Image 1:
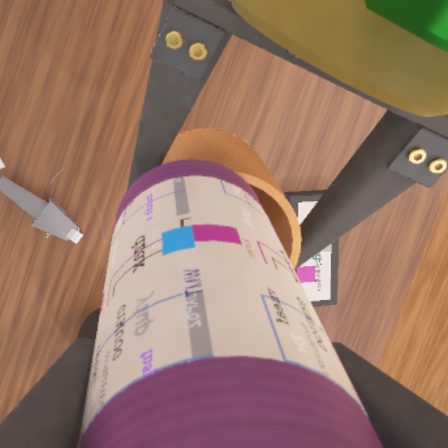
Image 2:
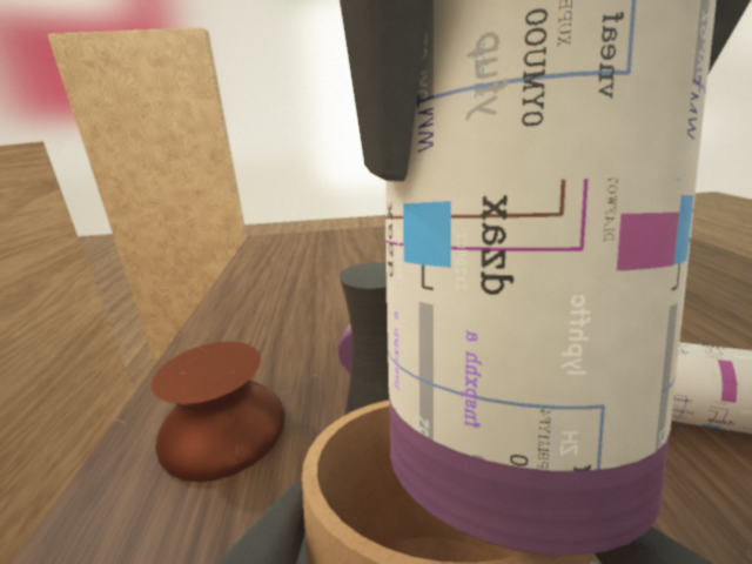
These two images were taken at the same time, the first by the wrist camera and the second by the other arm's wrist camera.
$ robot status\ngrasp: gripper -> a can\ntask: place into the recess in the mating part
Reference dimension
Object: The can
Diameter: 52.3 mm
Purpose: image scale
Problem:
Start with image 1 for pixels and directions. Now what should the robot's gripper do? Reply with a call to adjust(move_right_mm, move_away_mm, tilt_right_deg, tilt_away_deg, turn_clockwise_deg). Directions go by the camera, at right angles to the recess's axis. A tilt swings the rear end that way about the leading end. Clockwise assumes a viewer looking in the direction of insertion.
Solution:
adjust(8.3, 13.3, 0, 0, 0)
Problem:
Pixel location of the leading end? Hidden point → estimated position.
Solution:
(188, 225)
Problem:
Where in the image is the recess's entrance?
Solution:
(216, 248)
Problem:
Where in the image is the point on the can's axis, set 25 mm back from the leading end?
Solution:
(195, 266)
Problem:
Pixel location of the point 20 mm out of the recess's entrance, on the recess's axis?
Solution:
(225, 282)
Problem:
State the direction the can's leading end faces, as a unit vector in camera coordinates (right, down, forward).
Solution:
[-0.01, -0.32, 0.95]
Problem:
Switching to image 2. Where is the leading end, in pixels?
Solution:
(512, 461)
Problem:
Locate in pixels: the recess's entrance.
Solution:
(440, 457)
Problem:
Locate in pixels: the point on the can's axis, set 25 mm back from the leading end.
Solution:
(516, 350)
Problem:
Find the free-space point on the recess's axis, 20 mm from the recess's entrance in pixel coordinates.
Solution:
(440, 375)
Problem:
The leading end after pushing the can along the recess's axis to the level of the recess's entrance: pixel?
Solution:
(511, 471)
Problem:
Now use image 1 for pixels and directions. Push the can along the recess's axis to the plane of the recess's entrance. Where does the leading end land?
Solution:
(188, 221)
